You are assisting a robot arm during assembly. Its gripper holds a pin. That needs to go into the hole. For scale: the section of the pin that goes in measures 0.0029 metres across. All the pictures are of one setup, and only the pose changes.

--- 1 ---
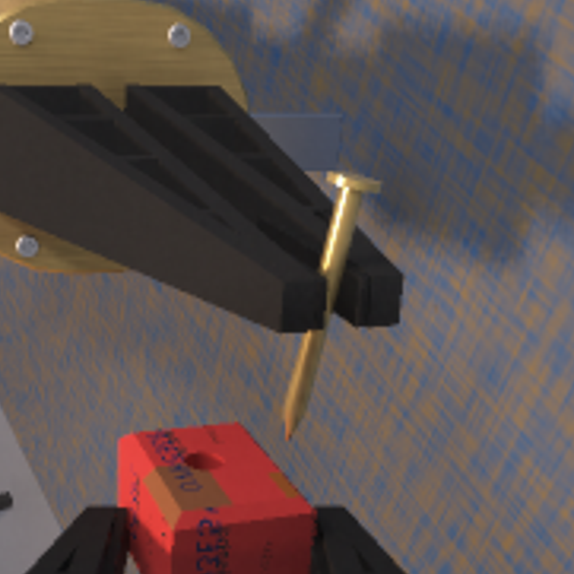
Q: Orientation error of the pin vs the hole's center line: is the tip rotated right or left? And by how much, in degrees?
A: Left, 9.5°
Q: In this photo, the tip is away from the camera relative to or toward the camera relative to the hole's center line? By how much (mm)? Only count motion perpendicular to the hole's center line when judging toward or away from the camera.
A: Toward, 3 mm
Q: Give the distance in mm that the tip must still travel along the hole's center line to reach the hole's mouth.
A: 5 mm

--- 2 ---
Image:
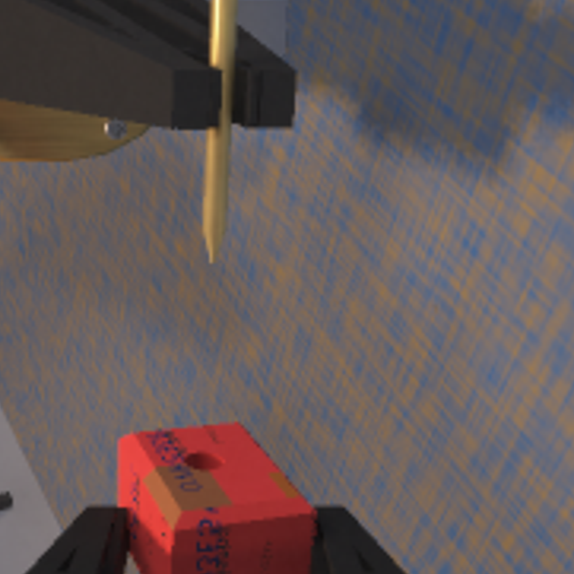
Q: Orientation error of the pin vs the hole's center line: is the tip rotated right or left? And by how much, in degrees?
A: 0.0°
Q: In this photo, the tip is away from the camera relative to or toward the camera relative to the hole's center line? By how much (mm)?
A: 0 mm
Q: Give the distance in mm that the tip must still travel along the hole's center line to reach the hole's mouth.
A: 27 mm

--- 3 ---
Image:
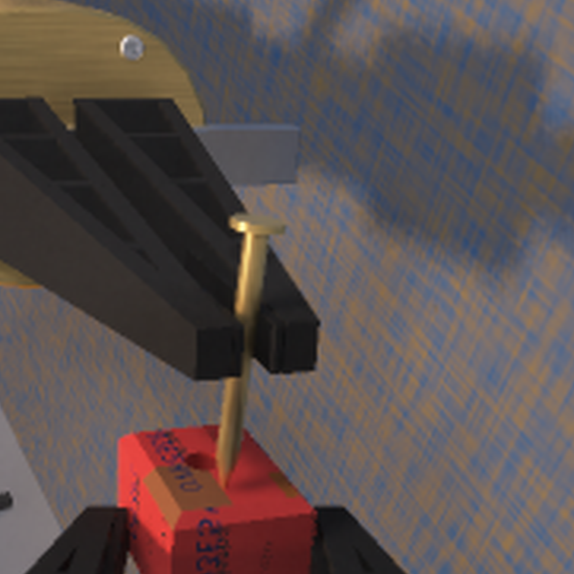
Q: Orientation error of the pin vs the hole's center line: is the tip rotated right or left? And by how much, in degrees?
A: Left, 4.0°
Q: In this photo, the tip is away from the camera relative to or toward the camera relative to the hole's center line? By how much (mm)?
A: Toward, 8 mm
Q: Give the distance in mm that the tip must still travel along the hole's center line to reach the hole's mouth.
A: 0 mm

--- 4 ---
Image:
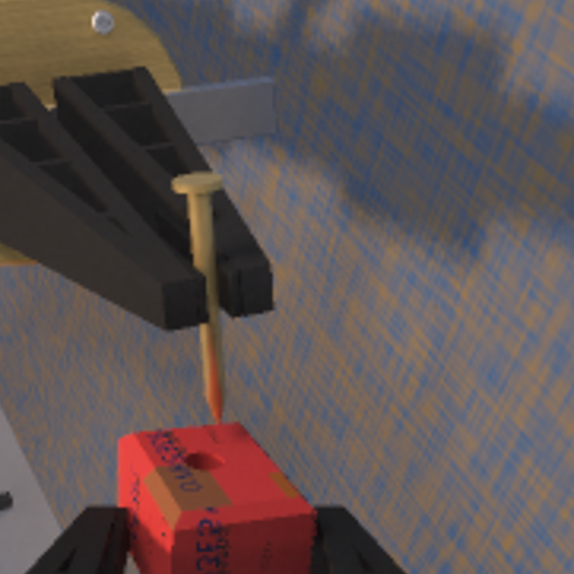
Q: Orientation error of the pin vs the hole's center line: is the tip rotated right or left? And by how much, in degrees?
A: Right, 6.9°
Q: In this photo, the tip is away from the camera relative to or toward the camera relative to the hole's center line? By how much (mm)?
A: Away, 7 mm
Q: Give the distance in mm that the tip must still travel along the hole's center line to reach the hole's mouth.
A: 2 mm

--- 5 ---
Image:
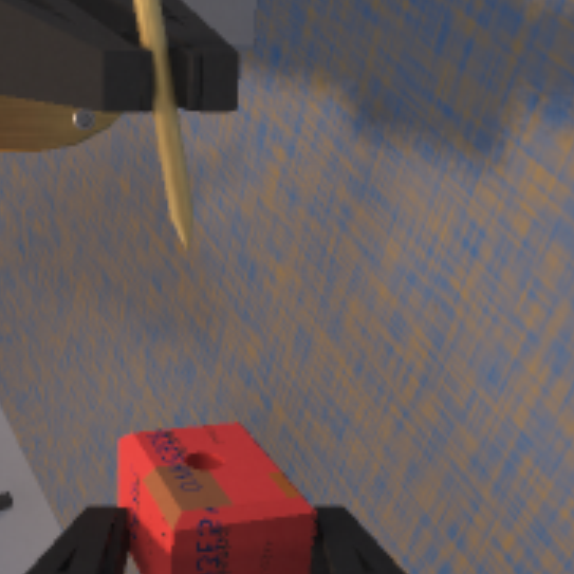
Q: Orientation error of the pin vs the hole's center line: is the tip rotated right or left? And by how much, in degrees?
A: Right, 11.1°
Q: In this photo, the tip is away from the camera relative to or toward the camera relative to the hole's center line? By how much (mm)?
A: Toward, 1 mm
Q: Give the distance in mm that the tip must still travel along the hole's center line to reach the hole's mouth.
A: 29 mm

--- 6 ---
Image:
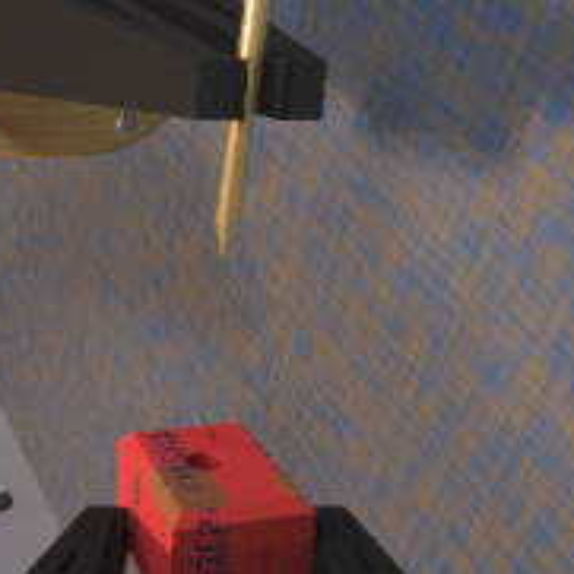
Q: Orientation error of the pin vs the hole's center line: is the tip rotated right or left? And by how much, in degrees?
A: Left, 5.0°
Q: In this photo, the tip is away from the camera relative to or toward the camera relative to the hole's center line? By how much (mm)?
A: Toward, 1 mm
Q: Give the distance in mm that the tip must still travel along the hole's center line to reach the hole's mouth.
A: 28 mm

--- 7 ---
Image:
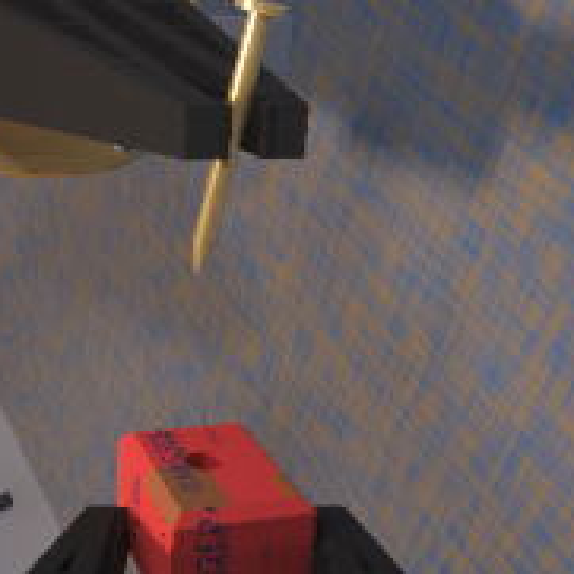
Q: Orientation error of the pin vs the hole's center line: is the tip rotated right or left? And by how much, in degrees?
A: Left, 11.1°
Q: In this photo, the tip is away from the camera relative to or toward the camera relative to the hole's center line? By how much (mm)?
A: Away, 7 mm
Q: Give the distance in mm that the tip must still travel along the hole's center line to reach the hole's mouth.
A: 23 mm

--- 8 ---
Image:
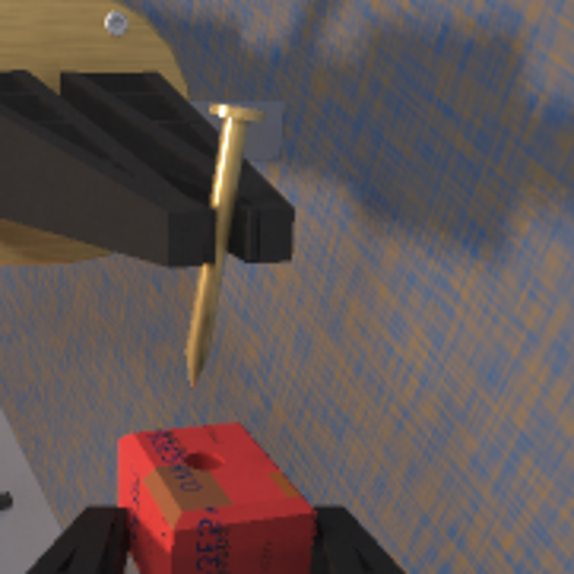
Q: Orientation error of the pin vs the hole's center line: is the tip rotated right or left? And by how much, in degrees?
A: Left, 6.9°
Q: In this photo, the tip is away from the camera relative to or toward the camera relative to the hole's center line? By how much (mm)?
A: Toward, 3 mm
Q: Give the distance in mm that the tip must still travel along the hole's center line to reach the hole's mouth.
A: 12 mm
